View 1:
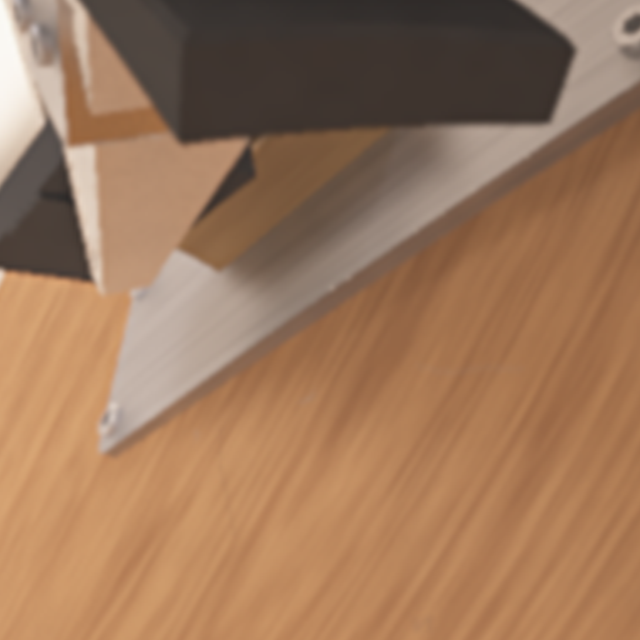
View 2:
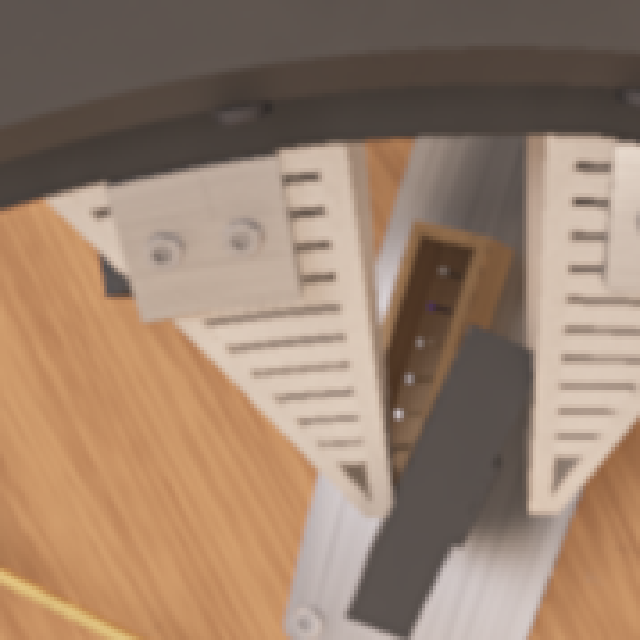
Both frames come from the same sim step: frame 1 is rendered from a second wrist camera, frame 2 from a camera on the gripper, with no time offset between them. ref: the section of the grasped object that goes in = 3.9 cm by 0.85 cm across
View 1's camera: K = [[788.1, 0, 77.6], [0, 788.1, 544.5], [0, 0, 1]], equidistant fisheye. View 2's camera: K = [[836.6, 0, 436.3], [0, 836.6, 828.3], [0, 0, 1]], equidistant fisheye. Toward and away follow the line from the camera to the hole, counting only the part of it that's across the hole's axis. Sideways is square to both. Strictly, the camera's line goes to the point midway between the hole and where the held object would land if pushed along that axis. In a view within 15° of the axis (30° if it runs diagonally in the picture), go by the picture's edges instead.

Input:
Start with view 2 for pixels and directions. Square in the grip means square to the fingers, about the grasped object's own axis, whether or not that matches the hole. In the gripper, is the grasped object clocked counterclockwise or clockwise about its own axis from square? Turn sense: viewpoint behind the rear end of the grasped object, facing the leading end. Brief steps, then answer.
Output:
Across its leading end, its midline runs from (415, 441) to (468, 463)
Square in the fingers, that would run from (412, 453) to (470, 451)
So it's rolled about 26° clockwise
Final answer: clockwise
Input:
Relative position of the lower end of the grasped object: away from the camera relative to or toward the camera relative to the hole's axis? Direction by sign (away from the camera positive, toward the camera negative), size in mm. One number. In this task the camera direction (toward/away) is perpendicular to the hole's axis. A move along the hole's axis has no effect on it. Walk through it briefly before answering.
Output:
View 2: leading end at (441, 452), hole at (411, 360)
View 1: leading end at (176, 214), hole at (244, 139)
Let g be the gap along the axis, d the offset away from view 2's camera, and s the offset downward in view 2
s ≈ 14.4 mm
In view 2 it looks -5.7 mm out along the axis: 0.38 g + 0.91 d - 0.13 s = -5.7
In view 1 it looks 2.6 mm out along the axis: 0.95 g + 0.29 d + 0.08 s = 2.6
Solving: g = 3.2 mm, d = -5.6 mm
Final answer: -5.6
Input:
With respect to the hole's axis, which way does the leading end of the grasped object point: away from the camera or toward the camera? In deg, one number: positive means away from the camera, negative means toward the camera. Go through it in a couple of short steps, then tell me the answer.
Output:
Leading end at (441, 452)
20 mm back along its center line: (439, 481)
If it were straight, that would be at (386, 462)
The difference has a component of 48.3 px toward the camera
At about 7.36 px/mm, that's 48.3 / 7.36 = 6.6 mm
Its rear end leans asin(6.6 / 20) = 19° that way, so its leading end points away from the camera
Final answer: 19
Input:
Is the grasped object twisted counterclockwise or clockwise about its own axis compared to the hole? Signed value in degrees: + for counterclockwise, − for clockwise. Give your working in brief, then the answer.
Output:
Across its leading end, its midline runs from (415, 441) to (468, 463)
Matched to the hole, that would run from (413, 444) to (469, 459)
So it's rolled about 7° clockwise
Final answer: -7
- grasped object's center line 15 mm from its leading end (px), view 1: (87, 195)
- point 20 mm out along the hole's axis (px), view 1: (128, 73)
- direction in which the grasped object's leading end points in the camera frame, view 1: [0.90, -0.01, 0.43]
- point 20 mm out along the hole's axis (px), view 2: (352, 356)
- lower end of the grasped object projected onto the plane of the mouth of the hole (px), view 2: (449, 450)
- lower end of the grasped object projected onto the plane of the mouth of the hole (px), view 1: (194, 224)
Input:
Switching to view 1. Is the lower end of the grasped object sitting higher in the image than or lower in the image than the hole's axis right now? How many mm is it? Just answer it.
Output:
15.4 mm lower
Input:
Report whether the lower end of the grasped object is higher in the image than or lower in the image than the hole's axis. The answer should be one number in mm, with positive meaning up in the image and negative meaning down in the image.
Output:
-15.4
